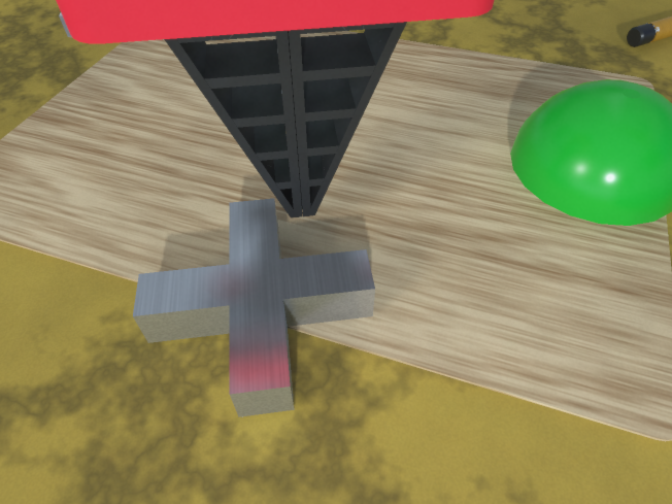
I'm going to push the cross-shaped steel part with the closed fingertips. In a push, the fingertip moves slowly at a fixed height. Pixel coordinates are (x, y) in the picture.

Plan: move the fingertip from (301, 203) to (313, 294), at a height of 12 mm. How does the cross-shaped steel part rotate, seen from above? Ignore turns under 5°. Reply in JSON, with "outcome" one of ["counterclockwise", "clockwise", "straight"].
{"outcome": "clockwise"}

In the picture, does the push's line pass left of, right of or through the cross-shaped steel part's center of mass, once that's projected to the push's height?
Right of it

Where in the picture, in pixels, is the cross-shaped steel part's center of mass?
(258, 295)

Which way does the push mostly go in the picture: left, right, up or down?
down
